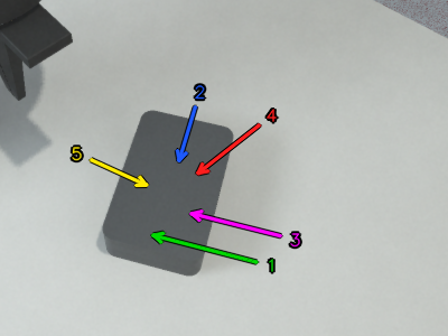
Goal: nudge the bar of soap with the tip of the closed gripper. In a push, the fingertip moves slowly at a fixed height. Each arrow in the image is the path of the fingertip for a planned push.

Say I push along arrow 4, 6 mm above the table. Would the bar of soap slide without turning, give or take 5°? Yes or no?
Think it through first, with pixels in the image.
The push goes from [259, 125] to [198, 173].
In the image, it goes mostly left.
The center of mass is at [170, 190]. Projected to the push's height, it's at [170, 195].
The push's line passes through the center of mass.
Pushing left, through the center of mass, slides it with almost no turn.
Answer: Yes
